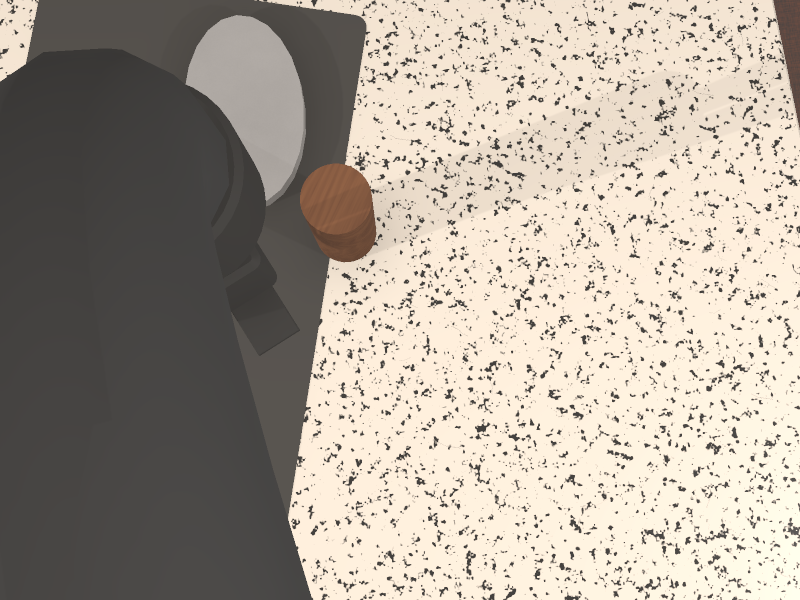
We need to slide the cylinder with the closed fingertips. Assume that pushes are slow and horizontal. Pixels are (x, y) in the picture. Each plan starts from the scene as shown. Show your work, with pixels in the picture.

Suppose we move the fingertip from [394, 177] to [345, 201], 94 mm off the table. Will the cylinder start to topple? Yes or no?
Center of mass: [341, 217]
The push is 94 mm up, and the edge of the base is 21 mm past the center of mass.
Tipping takes table friction over about 0.2, and most tables have more.
Answer: Yes

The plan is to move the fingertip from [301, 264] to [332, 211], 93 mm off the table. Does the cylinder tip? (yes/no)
Center of mass: [341, 217]
The push is 93 mm up, and the edge of the base is 21 mm past the center of mass.
Tipping takes table friction over about 0.2, and most tables have more.
Answer: yes
